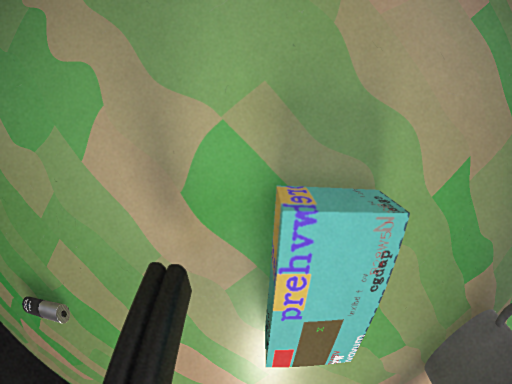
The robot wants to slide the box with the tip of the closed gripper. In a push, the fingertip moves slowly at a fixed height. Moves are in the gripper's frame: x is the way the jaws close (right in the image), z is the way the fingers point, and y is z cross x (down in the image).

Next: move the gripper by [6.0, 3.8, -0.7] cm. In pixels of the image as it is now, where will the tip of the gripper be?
[310, 339]

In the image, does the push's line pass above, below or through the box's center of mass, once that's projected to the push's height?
Below it

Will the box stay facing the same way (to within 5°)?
No

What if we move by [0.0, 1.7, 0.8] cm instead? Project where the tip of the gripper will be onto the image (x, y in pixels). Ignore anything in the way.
[184, 286]

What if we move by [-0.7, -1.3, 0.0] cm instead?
[147, 251]

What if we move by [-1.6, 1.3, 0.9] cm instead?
[151, 277]
